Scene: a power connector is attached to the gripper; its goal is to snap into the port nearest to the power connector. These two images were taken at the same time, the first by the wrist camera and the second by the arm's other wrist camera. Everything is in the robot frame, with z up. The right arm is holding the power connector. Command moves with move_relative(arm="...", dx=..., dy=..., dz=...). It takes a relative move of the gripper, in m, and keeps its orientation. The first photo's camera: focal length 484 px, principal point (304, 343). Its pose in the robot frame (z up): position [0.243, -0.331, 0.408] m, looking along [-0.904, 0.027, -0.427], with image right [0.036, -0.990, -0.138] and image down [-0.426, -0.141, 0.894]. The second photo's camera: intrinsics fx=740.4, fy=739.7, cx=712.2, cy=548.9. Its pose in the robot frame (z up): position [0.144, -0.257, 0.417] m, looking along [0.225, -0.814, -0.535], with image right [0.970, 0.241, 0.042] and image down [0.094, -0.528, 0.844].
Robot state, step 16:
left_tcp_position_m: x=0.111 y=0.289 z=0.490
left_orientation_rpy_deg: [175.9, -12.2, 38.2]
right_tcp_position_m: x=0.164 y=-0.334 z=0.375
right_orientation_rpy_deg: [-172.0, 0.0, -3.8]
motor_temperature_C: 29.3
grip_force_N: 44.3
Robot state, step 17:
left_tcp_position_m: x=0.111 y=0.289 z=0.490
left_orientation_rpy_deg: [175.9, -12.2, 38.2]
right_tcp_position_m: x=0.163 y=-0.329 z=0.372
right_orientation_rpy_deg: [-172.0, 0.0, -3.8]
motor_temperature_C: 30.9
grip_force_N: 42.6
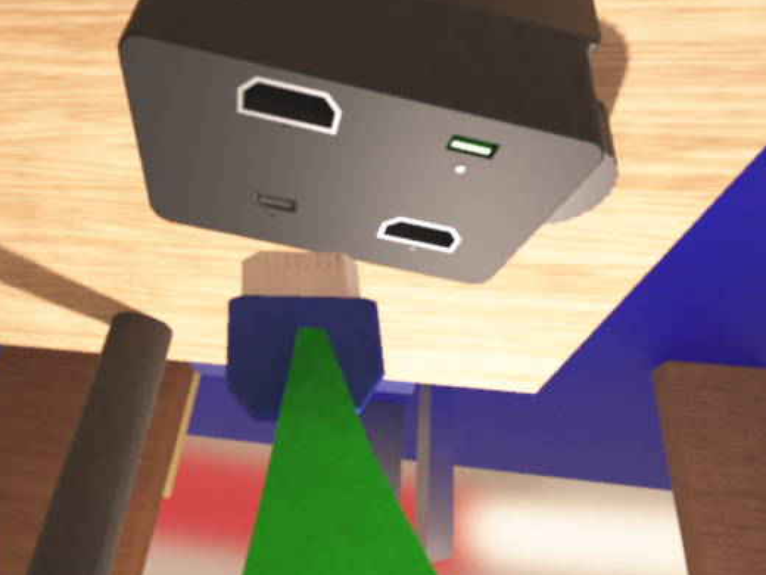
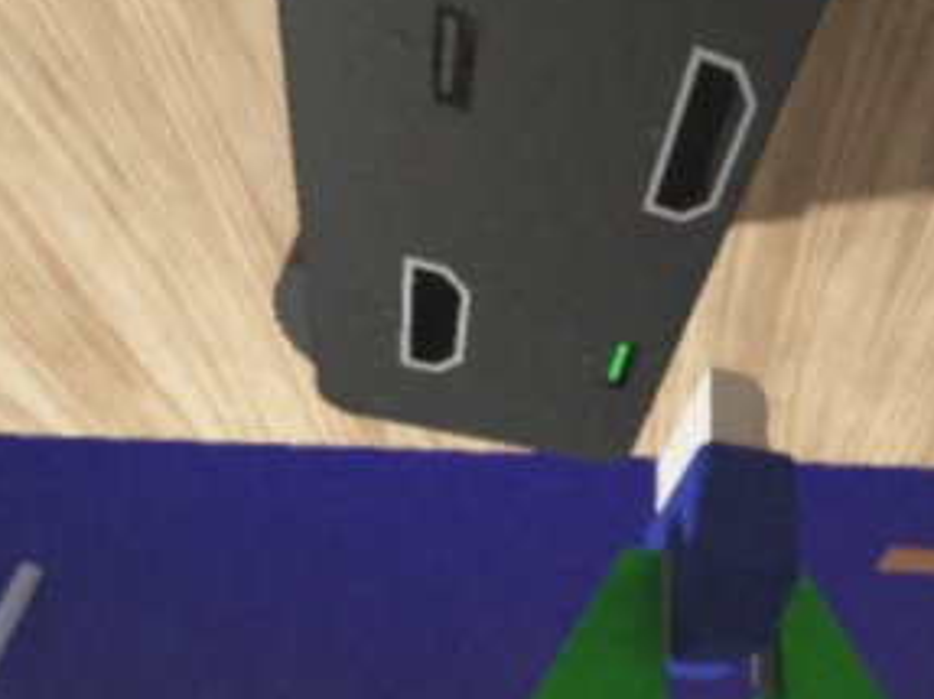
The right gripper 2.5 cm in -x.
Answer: move_relative(arm="right", dx=-0.025, dy=0.000, dz=0.000)
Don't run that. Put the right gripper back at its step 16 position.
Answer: move_relative(arm="right", dx=0.001, dy=-0.005, dz=0.003)
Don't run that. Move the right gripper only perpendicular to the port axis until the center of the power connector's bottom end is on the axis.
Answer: move_relative(arm="right", dx=-0.002, dy=0.009, dz=0.000)
